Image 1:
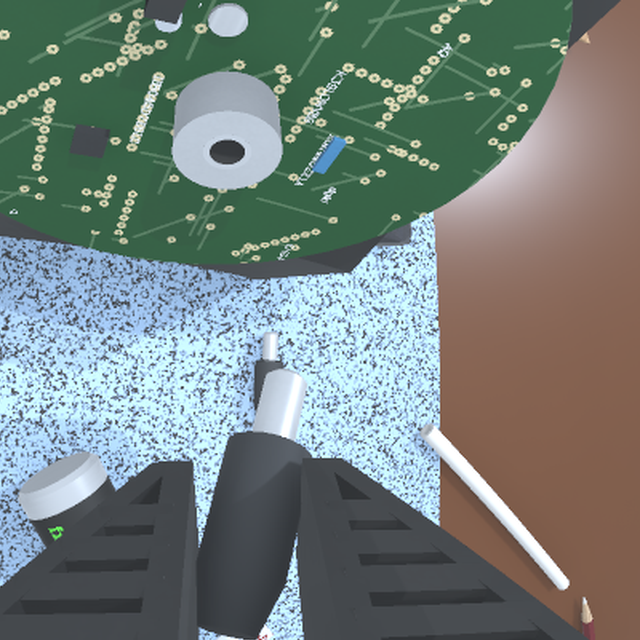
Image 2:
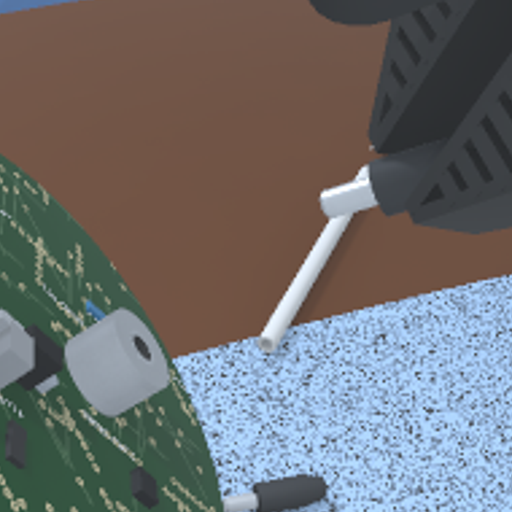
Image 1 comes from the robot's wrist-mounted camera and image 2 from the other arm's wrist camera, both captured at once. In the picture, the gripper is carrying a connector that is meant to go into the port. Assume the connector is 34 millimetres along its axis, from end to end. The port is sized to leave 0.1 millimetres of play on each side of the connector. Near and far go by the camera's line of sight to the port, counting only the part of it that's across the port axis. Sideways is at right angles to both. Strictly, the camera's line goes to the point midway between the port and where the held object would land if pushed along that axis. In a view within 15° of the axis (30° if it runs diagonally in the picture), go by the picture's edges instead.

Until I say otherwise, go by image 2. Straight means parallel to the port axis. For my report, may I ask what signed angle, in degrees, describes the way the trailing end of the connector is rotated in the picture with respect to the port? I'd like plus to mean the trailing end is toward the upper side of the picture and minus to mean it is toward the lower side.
-12°

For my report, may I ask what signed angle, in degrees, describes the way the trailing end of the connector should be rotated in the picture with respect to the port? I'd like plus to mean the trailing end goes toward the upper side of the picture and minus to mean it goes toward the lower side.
+12°

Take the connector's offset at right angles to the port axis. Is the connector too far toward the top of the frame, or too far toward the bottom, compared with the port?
Too far toward the top

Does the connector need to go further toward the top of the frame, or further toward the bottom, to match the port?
Further toward the bottom

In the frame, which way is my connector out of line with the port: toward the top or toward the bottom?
top

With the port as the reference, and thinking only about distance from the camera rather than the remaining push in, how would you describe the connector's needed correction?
Closer to the camera

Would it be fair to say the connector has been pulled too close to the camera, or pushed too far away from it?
pushed

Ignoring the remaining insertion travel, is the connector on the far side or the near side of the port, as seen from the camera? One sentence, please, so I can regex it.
It is on the far side.

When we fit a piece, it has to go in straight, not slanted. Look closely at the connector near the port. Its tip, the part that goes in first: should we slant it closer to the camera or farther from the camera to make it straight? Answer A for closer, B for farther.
A

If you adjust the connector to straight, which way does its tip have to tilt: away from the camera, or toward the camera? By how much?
Toward the camera, 8 degrees

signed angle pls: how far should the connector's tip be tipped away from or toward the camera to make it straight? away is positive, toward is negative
-8°
